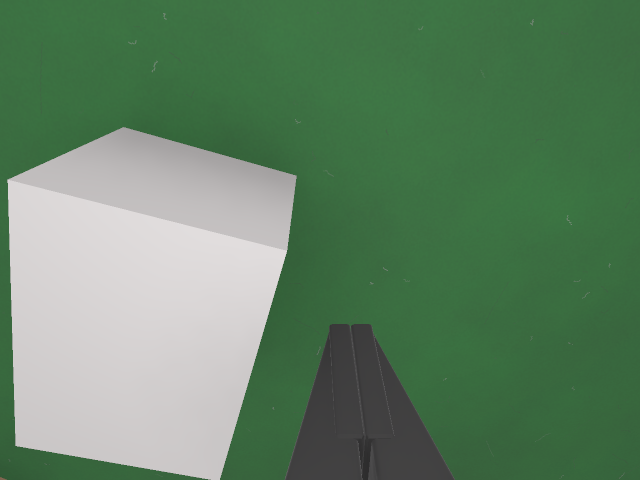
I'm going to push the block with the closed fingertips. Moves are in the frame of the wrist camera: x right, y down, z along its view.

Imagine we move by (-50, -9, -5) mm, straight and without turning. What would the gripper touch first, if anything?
The block

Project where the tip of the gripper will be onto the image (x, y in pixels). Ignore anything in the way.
(158, 321)

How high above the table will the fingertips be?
29 mm

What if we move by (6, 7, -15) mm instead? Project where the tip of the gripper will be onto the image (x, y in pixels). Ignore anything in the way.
(380, 399)
